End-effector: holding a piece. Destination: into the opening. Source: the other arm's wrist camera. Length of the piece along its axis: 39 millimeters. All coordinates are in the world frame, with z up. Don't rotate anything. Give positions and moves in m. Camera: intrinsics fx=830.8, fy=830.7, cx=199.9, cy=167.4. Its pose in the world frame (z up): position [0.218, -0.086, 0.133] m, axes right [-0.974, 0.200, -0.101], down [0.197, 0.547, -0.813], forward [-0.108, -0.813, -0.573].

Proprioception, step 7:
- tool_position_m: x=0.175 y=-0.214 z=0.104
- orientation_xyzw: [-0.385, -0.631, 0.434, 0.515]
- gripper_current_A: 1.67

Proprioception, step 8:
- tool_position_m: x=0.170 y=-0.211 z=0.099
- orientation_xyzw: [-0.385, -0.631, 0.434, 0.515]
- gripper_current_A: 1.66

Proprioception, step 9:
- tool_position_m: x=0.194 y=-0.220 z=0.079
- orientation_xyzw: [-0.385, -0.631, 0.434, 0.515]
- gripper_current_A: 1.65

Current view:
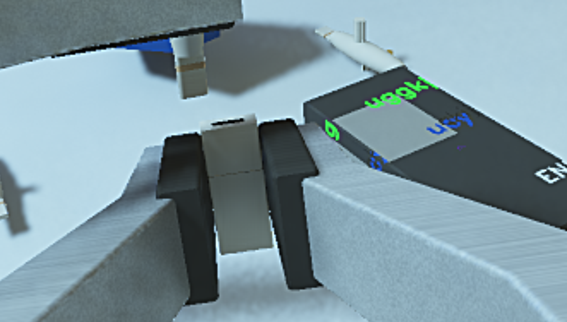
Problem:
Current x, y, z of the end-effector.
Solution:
x=0.194 y=-0.220 z=0.079

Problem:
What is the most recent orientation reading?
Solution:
[-0.385, -0.631, 0.434, 0.515]

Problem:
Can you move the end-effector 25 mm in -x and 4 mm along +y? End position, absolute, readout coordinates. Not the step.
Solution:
x=0.169 y=-0.216 z=0.079

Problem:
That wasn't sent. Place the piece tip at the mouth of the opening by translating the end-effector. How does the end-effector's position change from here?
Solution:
x=-0.005 y=0.004 z=-0.004
